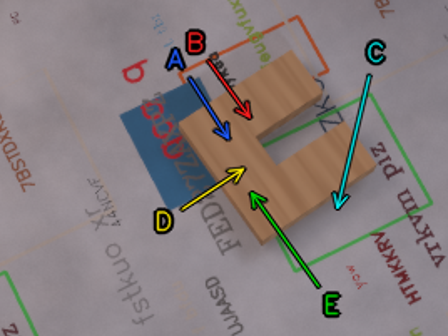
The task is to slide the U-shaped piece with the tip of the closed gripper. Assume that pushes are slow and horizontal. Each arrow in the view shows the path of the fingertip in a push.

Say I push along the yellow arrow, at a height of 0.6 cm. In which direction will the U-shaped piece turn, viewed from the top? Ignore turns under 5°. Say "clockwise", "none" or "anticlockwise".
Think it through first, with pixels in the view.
The push goes from (182, 209) to (242, 169).
In the view, it goes mostly right.
The center of mass is at (272, 149).
The push's line passes through the center of mass.
Pushing right, through the center of mass, slides it with almost no turn.
Answer: none
